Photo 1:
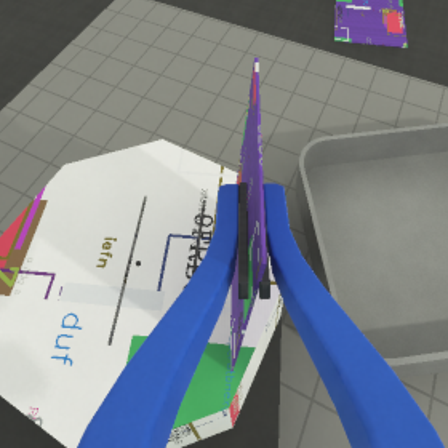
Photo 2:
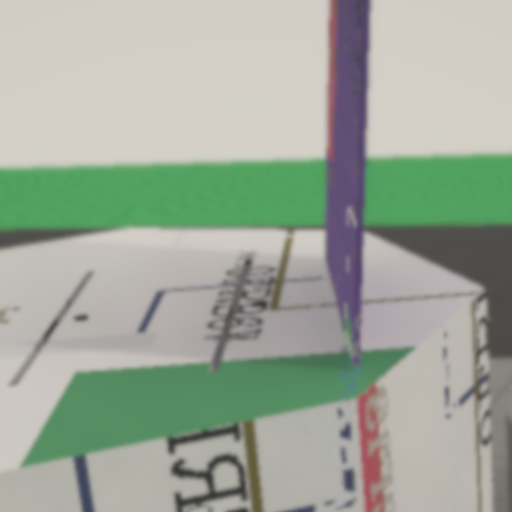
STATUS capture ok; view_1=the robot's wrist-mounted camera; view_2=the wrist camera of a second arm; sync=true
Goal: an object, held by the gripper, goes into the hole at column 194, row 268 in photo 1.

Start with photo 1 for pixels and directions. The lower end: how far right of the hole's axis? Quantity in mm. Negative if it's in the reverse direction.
12.7
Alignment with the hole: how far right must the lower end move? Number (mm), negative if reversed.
-12.7
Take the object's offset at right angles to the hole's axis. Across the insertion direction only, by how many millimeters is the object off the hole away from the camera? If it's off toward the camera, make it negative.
-7.6 mm
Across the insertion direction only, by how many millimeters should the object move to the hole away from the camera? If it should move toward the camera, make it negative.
+7.6 mm
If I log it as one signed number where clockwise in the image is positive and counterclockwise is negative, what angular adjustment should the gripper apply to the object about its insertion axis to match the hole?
5°
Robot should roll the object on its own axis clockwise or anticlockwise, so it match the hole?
clockwise
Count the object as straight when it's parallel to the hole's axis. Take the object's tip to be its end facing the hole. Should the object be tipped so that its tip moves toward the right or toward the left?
Its tip should move toward the right.
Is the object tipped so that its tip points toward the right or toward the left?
Its tip points toward the left.
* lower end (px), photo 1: (232, 283)
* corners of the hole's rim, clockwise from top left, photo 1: (202, 203), (205, 203), (183, 349), (180, 348)
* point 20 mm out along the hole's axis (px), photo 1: (189, 245)
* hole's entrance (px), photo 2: (233, 307)
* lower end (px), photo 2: (339, 304)
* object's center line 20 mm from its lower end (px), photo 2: (343, 145)
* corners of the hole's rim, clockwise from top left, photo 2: (244, 260), (252, 259), (219, 367), (209, 368)
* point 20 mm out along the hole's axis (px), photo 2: (217, 153)
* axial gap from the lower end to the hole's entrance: 0.4 mm
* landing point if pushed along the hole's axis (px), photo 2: (340, 307)
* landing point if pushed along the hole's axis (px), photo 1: (232, 283)
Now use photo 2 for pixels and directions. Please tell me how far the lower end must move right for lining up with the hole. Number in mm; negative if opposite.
-14.0
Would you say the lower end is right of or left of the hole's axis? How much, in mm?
14.0 mm right
